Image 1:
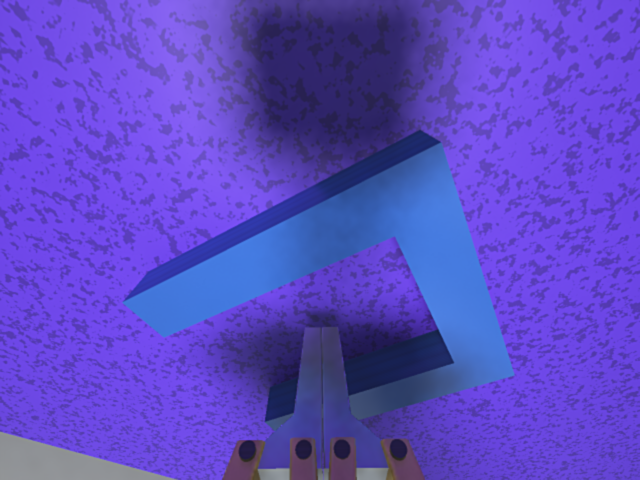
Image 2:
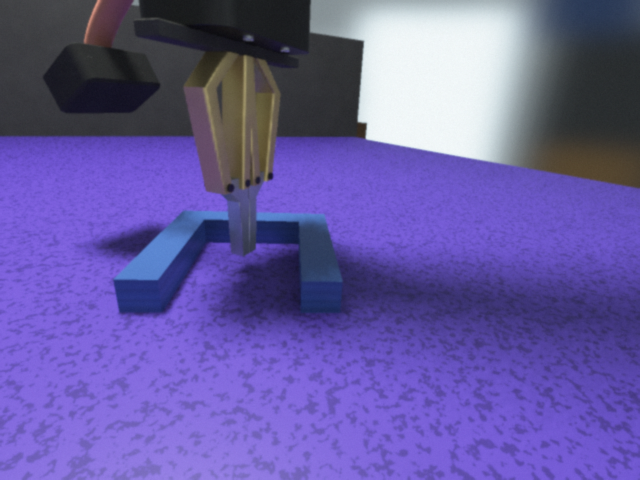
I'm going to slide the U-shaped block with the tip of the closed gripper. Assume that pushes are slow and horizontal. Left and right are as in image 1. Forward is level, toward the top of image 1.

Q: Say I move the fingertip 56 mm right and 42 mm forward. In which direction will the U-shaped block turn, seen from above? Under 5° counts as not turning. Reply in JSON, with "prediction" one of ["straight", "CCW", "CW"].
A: {"prediction": "straight"}

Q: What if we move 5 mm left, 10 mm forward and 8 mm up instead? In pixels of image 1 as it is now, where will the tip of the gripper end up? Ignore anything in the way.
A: (307, 333)

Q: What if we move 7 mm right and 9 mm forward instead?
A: (340, 318)
